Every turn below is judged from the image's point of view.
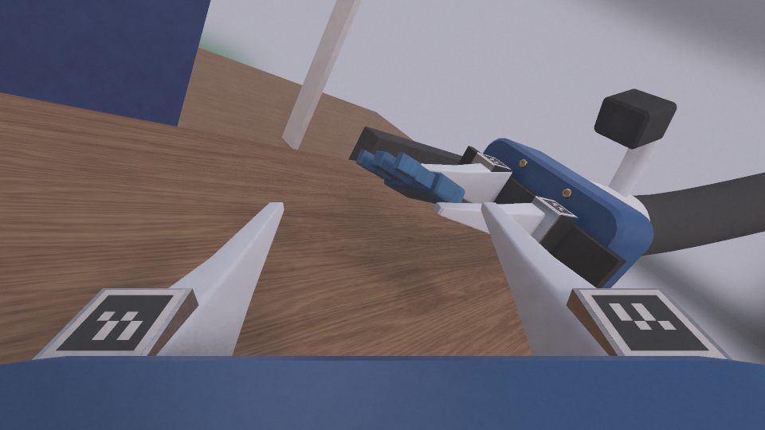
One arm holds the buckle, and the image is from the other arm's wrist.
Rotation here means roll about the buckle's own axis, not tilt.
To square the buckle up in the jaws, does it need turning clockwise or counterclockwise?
clockwise
